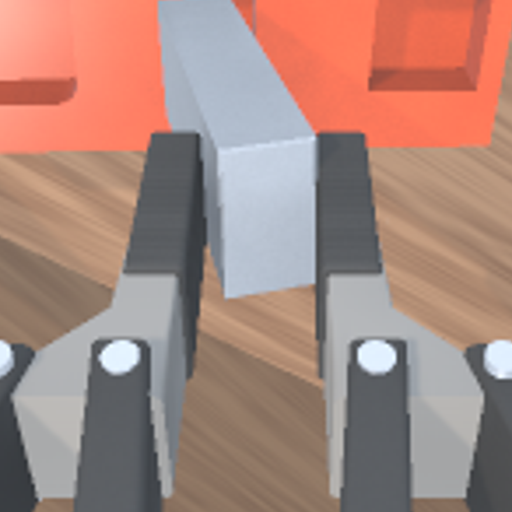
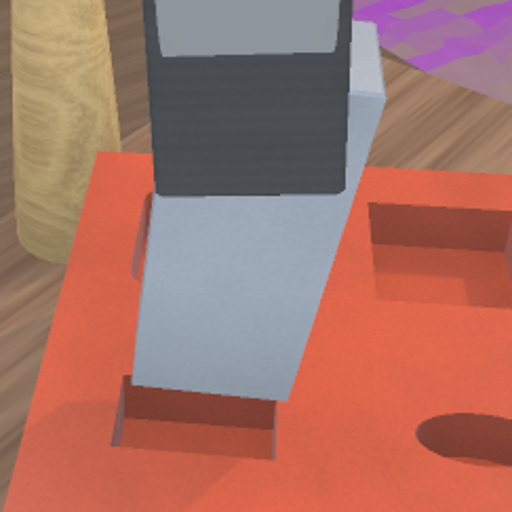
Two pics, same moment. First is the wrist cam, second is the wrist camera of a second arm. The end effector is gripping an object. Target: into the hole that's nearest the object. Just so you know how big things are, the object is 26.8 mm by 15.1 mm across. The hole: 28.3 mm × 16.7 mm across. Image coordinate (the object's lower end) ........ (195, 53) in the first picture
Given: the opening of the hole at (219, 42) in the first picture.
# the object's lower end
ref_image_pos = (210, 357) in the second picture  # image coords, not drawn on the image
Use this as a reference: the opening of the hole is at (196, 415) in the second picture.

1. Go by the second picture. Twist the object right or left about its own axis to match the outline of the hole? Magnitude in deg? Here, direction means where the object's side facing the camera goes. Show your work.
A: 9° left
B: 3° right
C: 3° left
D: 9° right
Across its leading end, its midline runs from (137, 349) to (283, 365)
Matched to the hole, that would run from (137, 347) to (283, 368)
So it's rolled about 3° right
Final answer: C

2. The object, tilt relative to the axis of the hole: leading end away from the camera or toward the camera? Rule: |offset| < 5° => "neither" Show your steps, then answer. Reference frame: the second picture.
If it were straight, the object would be seen about 44° from end-on
It's seen about 35° from end-on
Its rear end leans 44 - 35 = 9° toward the camera, so its leading end points away from the camera
Final answer: Away

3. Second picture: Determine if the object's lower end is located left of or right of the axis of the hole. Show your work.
Leading end at (210, 357), hole at (196, 415)
Gap along the axis ≈ 9.2 mm
Pushed straight in, it lands at (209, 393)
Its miss has a component of 12.1 px right
Scale that way ≈ 5.6 px/mm
Offset = 12.1 / 5.6 = 2.2 mm
Final answer: Right

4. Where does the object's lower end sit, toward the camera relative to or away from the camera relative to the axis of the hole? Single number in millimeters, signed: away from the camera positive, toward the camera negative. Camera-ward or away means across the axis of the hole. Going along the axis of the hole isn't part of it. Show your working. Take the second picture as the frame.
The second picture: leading end at (210, 357), hole at (196, 415)
The first picture: leading end at (195, 53), hole at (219, 42)
Let g be the gap along the axis, d the offset away from the second picture's camera, and s the offset to the right in the second picture
s ≈ 2.2 mm
In the second picture it looks 10.0 mm out along the axis: 0.65 g + 0.76 d - 0.01 s = 10.0
In the first picture it looks -5.3 mm across the axis (right is positive): -1.0 d + 0.02 s = -5.3
Solving: g = 9.2 mm, d = 5.3 mm
Final answer: 5.3

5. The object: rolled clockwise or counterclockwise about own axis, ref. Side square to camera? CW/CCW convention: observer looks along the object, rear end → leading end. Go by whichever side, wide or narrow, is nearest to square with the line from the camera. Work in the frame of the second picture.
Counterclockwise

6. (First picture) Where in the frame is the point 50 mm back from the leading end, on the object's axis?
(242, 159)

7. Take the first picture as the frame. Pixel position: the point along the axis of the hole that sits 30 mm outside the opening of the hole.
(223, 110)

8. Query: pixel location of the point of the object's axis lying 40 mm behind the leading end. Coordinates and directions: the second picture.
(243, 204)

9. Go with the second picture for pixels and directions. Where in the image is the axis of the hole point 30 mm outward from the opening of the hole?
(199, 290)

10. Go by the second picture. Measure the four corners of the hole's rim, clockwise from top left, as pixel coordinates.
(123, 374), (277, 386), (275, 460), (110, 446)

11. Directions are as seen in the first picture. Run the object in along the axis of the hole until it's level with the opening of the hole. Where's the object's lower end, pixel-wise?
(195, 34)

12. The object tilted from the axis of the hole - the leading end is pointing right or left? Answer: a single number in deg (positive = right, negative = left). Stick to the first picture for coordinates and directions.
-9

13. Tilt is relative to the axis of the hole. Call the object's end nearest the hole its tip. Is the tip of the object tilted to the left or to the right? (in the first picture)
The tip is tilted to the left.
